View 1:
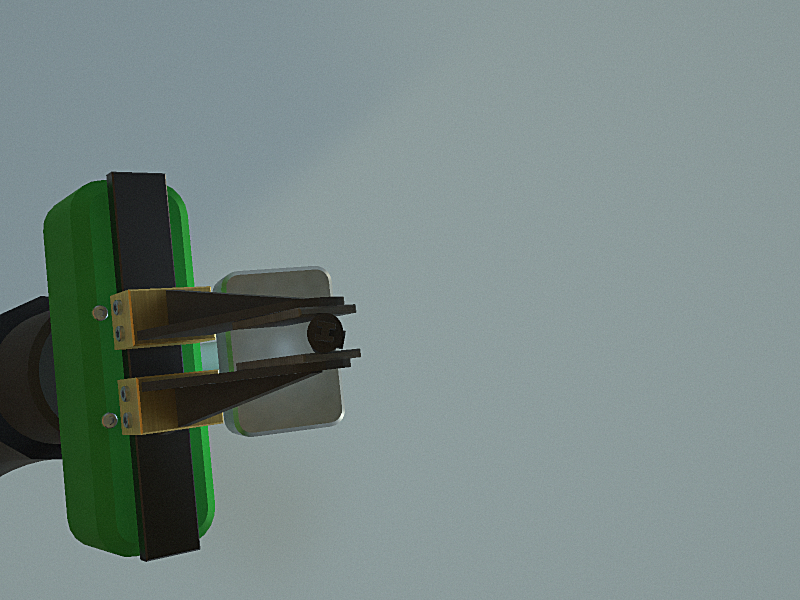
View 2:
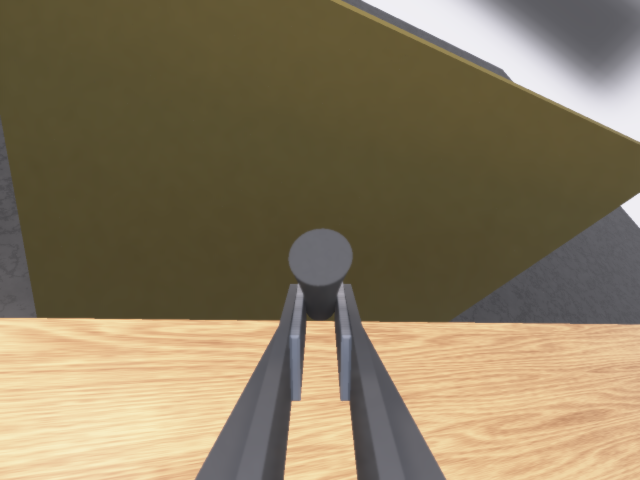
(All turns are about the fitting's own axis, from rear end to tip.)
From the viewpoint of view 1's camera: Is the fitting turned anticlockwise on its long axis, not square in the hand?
No
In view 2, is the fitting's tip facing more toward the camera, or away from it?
Away
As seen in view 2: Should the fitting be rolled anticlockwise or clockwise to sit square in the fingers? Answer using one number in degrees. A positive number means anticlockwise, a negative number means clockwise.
-16
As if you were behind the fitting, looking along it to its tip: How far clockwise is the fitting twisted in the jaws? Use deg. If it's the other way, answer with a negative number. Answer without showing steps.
-16
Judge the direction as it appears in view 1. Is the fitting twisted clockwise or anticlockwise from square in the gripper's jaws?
Clockwise
